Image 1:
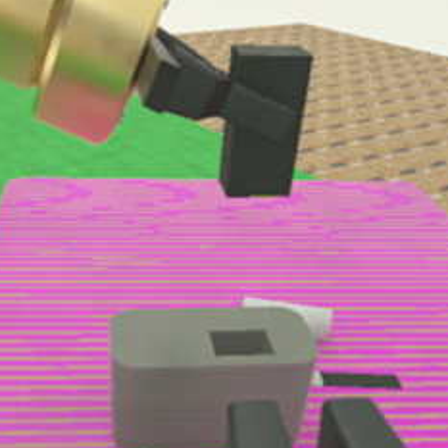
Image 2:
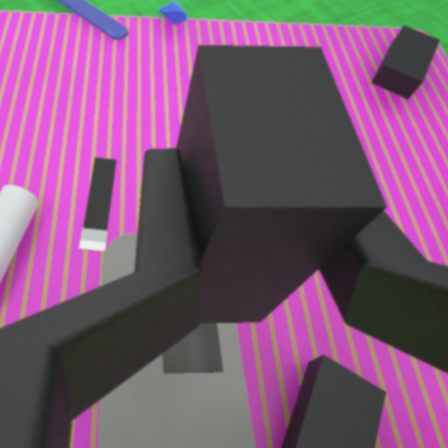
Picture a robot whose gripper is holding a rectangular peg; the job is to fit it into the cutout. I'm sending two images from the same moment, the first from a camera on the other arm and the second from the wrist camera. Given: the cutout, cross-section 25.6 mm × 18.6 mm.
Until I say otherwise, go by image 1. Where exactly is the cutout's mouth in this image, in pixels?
(241, 342)
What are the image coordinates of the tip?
(253, 188)
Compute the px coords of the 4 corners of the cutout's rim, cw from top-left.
(208, 331), (265, 329), (275, 354), (215, 356)
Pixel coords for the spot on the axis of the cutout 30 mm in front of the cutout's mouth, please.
(249, 281)
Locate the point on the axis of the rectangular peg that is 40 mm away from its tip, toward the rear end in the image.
(268, 73)
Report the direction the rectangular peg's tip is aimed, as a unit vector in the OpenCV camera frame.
[-0.03, 0.80, 0.60]
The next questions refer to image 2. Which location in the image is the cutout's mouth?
(189, 327)
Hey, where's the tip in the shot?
(207, 260)
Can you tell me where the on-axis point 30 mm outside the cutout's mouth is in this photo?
(205, 301)
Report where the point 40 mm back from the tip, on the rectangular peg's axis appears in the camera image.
(263, 149)
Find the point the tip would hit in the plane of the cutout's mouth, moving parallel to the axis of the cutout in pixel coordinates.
(171, 334)
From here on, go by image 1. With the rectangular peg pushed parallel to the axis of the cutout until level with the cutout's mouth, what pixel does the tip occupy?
(234, 334)
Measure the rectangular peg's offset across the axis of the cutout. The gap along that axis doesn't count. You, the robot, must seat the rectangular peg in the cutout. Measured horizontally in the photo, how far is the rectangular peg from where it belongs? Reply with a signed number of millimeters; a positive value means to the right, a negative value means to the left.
-3.5 mm
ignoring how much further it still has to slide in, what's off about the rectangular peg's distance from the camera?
it's too far
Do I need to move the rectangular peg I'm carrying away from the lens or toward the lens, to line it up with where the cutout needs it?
I need to move it toward the lens.
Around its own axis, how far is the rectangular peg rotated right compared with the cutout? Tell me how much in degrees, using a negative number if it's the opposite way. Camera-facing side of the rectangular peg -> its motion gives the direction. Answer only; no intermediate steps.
0
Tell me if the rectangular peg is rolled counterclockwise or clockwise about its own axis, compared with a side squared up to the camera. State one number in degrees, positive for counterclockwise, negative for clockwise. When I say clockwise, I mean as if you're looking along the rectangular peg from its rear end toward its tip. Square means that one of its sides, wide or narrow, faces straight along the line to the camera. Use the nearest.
15
